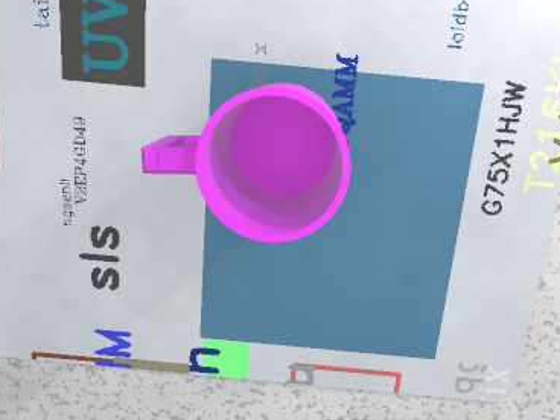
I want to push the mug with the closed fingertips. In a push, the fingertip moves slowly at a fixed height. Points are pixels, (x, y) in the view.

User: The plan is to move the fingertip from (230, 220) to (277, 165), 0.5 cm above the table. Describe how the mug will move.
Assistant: It slides, and turns counterclockwise by about 45° (seen from above).
